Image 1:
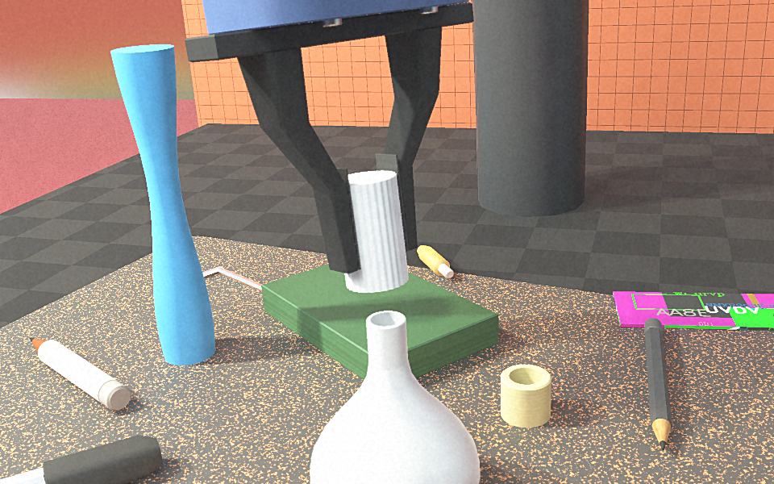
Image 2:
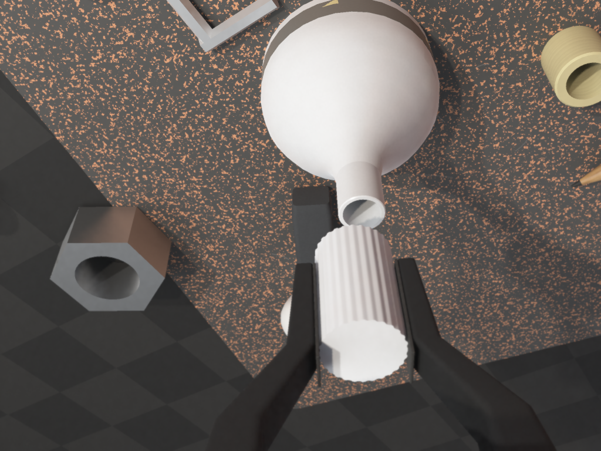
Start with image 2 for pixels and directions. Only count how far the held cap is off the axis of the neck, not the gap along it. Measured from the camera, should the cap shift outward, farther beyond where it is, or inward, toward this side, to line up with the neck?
Inward

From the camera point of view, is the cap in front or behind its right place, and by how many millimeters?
Behind, 1 mm

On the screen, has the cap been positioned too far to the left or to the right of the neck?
It has been positioned too far to the left.

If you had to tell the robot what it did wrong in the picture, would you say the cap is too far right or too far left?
I'd say it's too far left.

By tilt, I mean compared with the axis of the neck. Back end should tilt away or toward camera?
away
